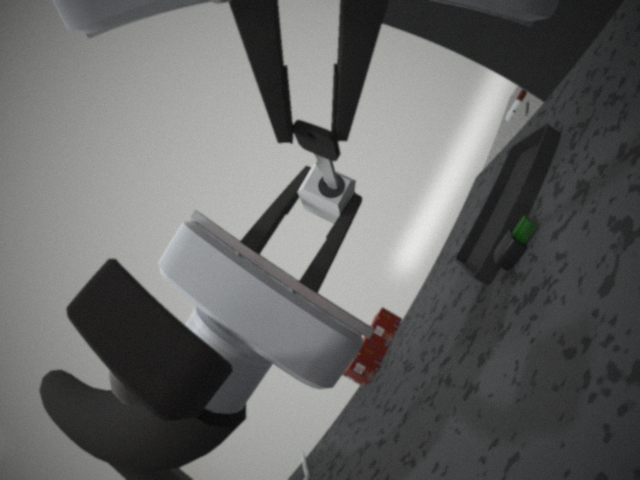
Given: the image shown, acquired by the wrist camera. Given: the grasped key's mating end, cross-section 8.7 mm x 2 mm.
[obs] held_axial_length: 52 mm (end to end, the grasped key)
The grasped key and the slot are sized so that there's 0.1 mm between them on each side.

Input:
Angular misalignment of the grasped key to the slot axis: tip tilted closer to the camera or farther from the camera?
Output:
Closer
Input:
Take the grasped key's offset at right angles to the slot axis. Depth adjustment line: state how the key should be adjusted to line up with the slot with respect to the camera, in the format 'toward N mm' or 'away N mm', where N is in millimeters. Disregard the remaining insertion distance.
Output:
away 2.9 mm
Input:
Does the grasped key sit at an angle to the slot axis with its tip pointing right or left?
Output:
Right
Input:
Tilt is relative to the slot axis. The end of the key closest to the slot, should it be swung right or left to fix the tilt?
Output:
It should be swung left.
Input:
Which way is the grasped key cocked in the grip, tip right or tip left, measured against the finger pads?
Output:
Right
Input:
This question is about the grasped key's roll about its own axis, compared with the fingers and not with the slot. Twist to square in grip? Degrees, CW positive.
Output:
-32°
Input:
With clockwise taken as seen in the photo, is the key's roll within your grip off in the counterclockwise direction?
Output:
No
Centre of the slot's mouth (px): [331, 185]
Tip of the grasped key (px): [331, 186]
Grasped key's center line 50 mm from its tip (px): [313, 130]
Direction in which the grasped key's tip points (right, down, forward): [0.17, 0.25, 0.95]
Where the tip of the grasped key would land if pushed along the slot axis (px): [331, 190]
